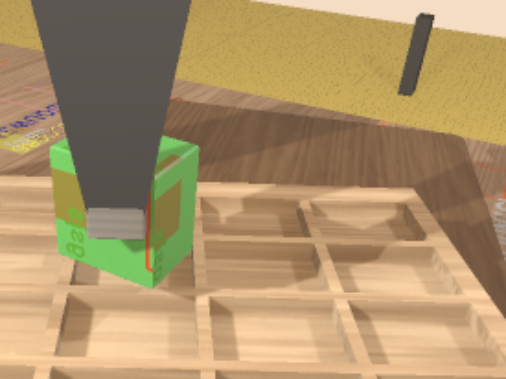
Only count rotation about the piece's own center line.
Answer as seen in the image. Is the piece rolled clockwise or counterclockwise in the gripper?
clockwise
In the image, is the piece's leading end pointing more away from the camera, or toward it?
away
